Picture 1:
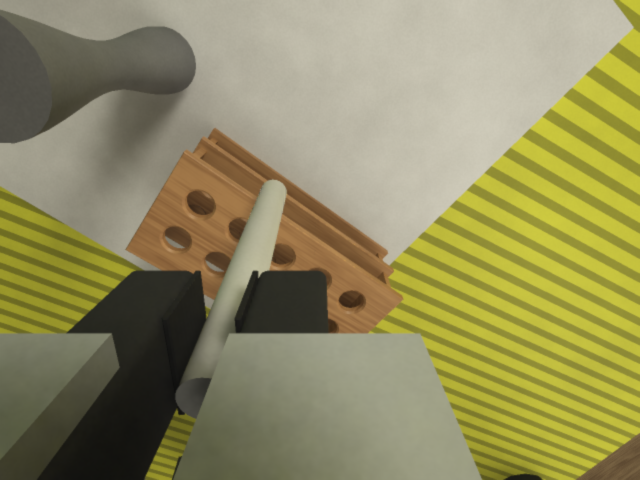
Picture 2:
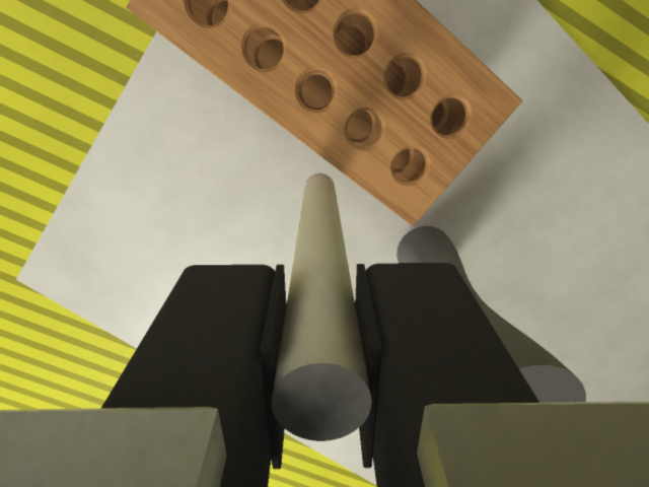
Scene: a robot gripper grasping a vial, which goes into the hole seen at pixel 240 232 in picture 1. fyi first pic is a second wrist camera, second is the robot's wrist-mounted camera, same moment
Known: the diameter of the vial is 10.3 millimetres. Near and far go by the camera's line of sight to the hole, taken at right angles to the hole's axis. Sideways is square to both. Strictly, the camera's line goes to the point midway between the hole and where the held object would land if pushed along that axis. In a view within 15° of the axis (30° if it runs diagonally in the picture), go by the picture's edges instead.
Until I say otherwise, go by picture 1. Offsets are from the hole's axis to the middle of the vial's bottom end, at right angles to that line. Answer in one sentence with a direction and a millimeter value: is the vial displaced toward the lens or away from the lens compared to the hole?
It is displaced 23.6 mm toward the lens.
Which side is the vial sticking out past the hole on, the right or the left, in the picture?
right
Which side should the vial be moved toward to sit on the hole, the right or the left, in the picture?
left
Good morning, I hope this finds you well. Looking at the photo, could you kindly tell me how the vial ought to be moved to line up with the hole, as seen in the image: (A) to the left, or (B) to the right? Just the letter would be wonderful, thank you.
A
